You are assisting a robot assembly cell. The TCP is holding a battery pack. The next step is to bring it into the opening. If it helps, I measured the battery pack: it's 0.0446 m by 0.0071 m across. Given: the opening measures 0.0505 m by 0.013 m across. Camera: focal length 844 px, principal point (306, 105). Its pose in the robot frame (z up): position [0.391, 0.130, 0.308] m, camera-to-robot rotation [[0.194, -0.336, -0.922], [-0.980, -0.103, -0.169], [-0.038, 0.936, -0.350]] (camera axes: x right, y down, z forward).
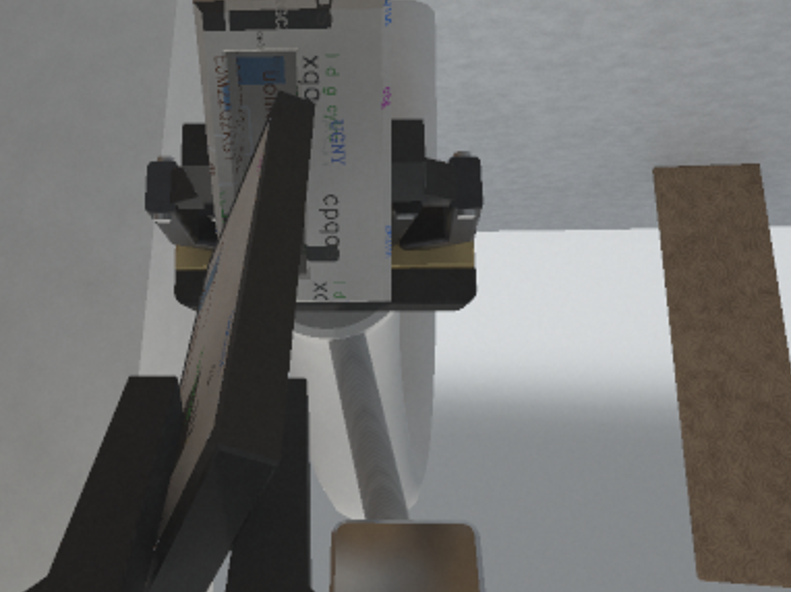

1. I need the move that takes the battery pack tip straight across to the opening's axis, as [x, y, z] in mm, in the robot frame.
[1.4, -1.4, -1.0]

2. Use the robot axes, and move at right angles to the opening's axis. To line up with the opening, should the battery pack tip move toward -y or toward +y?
-y

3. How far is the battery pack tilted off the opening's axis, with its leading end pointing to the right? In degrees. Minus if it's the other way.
0

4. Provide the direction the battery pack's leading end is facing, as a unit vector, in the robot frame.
[-0.60, -0.15, -0.78]

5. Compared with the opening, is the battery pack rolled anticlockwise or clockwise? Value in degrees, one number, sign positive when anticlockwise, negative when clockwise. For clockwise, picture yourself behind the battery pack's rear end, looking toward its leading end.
-23

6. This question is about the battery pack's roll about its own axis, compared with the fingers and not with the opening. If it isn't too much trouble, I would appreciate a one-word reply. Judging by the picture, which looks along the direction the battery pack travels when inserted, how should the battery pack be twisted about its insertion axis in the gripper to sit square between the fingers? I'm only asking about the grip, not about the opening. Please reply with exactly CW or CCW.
CCW

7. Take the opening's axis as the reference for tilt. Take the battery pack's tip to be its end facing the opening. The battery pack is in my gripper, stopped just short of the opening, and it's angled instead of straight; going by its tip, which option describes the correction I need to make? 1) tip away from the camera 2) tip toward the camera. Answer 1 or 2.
1

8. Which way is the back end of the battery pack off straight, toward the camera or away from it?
Away from the camera, by 6°.

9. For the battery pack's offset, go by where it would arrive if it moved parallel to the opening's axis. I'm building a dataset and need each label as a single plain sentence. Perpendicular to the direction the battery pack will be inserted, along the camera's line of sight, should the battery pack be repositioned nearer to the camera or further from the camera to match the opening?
It should be repositioned nearer to the camera.
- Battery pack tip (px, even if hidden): (258, 186)
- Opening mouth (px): (268, 171)
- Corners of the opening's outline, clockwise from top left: (225, 53), (295, 51), (307, 276), (245, 277)
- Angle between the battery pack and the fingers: 3°
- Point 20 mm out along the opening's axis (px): (259, 228)
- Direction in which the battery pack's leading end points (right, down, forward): [0.06, -0.51, 0.86]
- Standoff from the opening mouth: 3.4 mm
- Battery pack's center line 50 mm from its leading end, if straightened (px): (225, 368)
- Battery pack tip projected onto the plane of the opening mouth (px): (260, 178)
